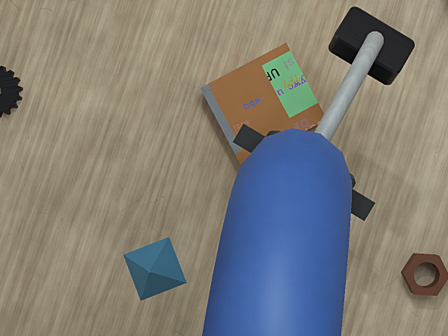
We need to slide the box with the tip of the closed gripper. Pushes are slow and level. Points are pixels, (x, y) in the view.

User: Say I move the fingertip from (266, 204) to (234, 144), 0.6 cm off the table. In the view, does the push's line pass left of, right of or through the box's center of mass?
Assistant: Left of it

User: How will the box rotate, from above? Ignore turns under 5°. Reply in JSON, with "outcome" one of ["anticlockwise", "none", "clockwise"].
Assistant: {"outcome": "clockwise"}
